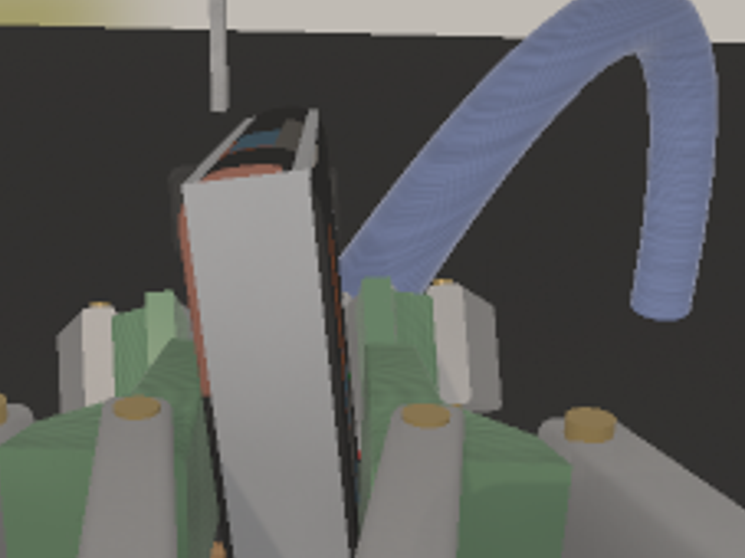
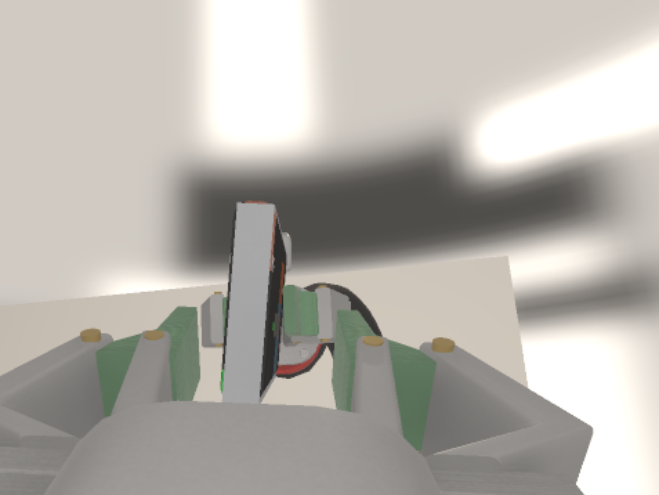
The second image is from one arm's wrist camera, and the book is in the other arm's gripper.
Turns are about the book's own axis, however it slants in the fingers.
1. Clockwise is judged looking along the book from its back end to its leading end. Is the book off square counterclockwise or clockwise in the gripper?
counterclockwise
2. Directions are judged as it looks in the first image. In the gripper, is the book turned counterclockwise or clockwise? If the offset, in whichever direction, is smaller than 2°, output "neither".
counterclockwise
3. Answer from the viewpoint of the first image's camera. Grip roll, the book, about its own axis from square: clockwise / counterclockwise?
counterclockwise
